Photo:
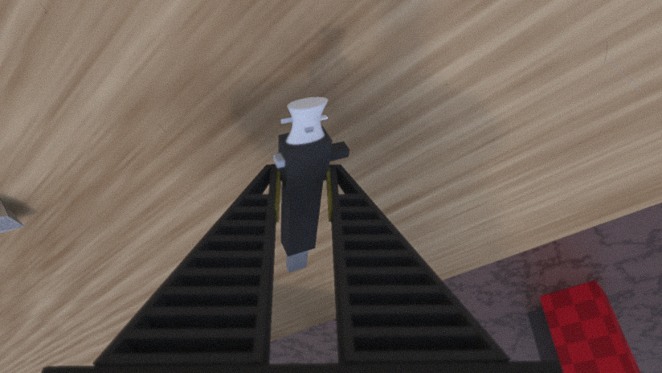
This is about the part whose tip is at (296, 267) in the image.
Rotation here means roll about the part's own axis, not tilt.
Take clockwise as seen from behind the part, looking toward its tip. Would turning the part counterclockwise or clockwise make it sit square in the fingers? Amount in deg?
22° clockwise
